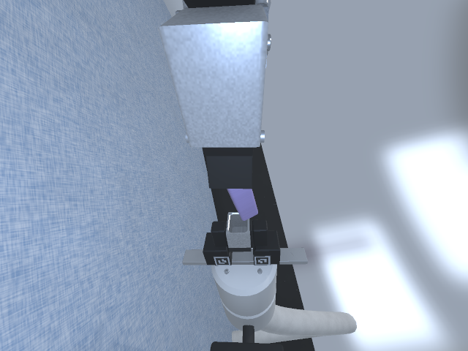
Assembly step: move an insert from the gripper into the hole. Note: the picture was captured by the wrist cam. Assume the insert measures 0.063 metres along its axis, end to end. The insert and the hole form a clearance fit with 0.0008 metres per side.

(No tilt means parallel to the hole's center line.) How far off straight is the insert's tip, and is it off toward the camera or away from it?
17°, away from the camera

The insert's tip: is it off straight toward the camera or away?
Away, by 17°.

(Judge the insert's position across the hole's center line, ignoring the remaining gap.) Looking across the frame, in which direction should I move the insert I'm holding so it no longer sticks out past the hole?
To the left.

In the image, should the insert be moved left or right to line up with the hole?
Left

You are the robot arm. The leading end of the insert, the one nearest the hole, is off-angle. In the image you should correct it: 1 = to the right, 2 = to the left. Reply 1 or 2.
2

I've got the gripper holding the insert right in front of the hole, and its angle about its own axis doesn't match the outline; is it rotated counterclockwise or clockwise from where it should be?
It's rotated 24° counterclockwise from where it should be.

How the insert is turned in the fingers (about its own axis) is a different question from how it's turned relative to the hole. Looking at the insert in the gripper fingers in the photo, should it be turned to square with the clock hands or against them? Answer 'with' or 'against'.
with

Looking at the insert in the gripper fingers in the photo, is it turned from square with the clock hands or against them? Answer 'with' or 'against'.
against

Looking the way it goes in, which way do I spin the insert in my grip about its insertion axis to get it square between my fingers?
Clockwise

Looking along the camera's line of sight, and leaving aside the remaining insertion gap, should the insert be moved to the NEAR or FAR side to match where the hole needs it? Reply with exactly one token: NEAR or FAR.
FAR

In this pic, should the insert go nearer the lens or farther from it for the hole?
Farther
